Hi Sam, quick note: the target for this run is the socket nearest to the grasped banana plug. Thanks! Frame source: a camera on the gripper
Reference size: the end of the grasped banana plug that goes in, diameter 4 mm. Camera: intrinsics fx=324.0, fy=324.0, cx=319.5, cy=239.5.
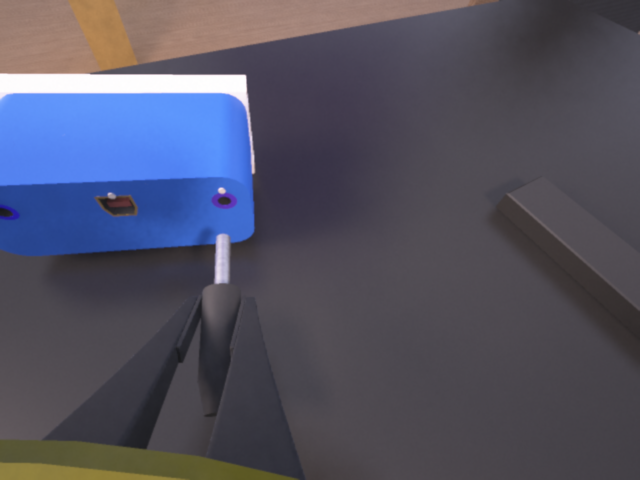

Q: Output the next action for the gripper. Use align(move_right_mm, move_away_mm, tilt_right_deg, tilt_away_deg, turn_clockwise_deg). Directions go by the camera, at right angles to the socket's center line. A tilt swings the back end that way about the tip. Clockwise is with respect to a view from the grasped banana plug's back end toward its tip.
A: align(0.1, -0.1, 0, 0, 0)
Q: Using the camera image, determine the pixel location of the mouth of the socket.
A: (224, 200)
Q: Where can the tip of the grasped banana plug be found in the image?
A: (223, 236)
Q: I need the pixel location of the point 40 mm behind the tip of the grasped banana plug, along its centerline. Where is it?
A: (219, 378)
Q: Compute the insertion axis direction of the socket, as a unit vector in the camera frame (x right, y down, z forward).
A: [-0.14, -0.83, 0.55]
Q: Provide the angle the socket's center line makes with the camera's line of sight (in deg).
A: 49.0°
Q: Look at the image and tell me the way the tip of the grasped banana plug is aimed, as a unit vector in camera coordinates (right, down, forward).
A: [-0.14, -0.82, 0.55]
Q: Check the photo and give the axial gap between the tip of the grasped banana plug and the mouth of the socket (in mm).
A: 13.8 mm
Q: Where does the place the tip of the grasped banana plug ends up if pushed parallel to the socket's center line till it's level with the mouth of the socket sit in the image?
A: (224, 201)
